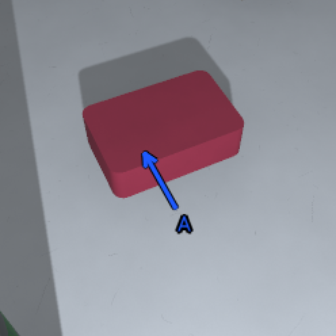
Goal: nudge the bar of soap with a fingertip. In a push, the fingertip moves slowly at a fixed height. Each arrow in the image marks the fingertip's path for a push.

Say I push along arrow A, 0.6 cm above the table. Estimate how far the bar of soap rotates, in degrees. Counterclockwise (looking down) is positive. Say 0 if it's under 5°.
-17

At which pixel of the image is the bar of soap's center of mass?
(163, 131)

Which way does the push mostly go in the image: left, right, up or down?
up

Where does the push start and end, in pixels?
From (175, 207) to (144, 153)
